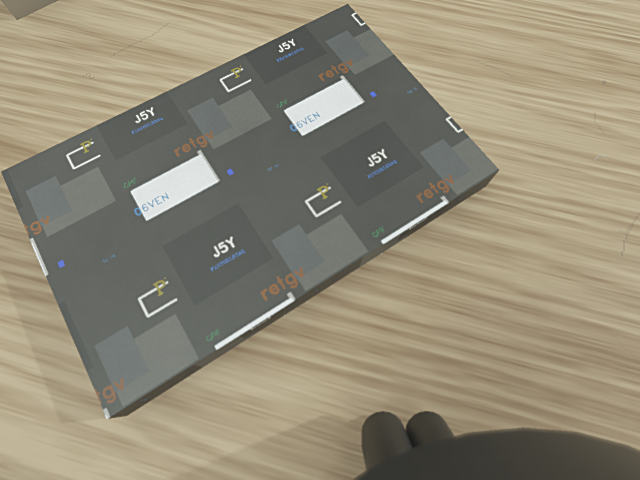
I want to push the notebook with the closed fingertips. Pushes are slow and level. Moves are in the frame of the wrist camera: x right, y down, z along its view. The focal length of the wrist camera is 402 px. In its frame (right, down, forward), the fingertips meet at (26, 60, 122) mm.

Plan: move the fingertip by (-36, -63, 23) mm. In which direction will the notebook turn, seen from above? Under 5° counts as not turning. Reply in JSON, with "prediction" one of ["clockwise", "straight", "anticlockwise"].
{"prediction": "straight"}

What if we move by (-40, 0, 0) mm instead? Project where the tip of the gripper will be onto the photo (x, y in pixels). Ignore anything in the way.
(272, 436)

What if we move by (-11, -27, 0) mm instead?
(366, 346)
